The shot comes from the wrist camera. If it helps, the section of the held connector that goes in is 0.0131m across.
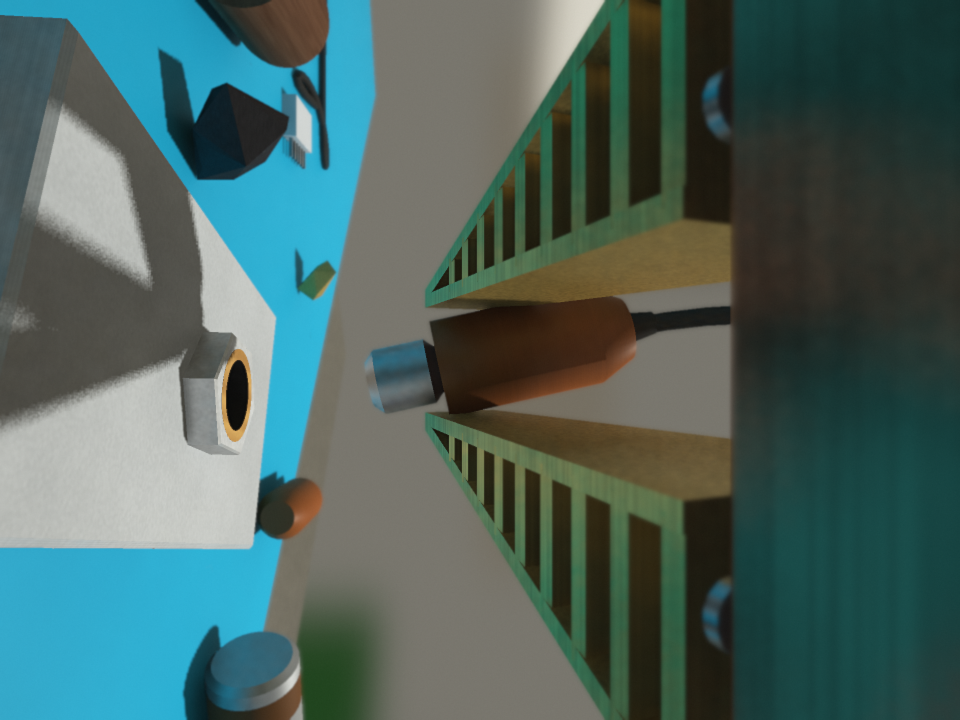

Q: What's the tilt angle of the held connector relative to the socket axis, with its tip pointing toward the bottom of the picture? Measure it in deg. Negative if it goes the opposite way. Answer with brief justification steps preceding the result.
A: Tip at (370, 384)
50 mm back along its center line: (613, 331)
If it were straight, that would be at (618, 388)
The difference has a component of 57.3 px toward the top of the picture
At about 4.93 px/mm, that's 57.3 / 4.93 = 11.6 mm
Its back end leans asin(11.6 / 50) = 13° that way, so its tip points toward the bottom of the picture
Final answer: 13
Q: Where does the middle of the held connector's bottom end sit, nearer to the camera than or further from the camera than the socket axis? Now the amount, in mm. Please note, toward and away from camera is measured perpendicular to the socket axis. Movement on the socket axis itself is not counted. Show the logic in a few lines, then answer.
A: Tip at (370, 384), socket at (237, 395)
Gap along the axis ≈ 25.1 mm
Pushed straight in, it lands at (240, 381)
Its miss has a component of 2.8 px further from the camera
Scale that way ≈ 1.63 px/mm
Offset = 2.8 / 1.63 = 1.7 mm
Final answer: Further, 1.7 mm
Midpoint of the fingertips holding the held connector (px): (460, 360)
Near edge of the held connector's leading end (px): (367, 383)
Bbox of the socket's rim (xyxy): [225, 359, 248, 430]
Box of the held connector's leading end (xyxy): [364, 361, 375, 406]
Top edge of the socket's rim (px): (238, 359)
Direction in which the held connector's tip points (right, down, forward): [-0.98, 0.21, -0.06]
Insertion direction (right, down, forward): [-1.00, -0.02, -0.06]
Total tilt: 13°
